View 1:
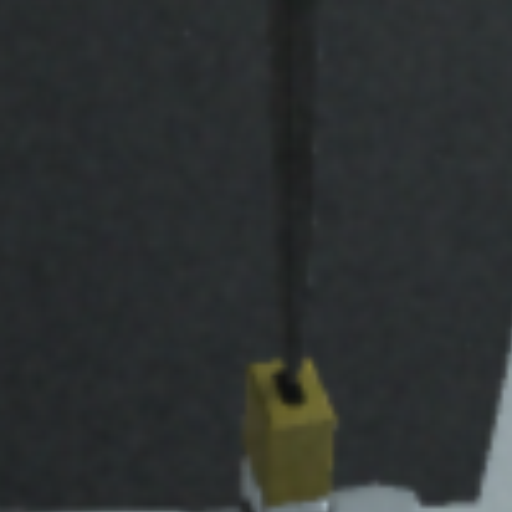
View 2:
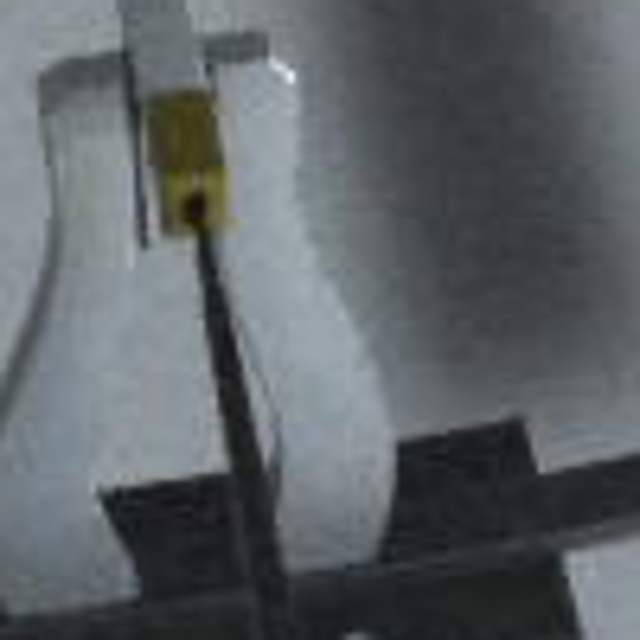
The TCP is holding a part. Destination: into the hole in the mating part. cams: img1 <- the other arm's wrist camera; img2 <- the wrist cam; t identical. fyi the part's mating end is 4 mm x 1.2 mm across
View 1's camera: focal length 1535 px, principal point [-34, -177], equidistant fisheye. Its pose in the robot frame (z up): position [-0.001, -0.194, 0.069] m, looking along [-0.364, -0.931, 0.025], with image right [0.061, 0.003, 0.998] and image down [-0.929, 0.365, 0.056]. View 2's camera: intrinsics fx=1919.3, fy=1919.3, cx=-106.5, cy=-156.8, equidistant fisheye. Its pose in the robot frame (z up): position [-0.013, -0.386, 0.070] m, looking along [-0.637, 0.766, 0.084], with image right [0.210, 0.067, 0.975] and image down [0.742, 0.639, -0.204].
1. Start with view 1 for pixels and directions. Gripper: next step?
It's lined up and straight, so push it straight in.
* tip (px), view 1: [290, 375]
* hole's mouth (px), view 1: [289, 388]
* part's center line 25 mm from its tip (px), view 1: [292, 40]
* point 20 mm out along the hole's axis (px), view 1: [295, 129]
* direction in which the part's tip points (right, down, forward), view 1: [0.08, 0.96, 0.25]
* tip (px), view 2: [198, 223]
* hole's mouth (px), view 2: [195, 210]
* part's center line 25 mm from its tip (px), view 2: [261, 555]
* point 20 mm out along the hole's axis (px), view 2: [247, 468]
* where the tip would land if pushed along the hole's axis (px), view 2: [196, 210]
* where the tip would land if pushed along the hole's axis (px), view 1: [289, 388]
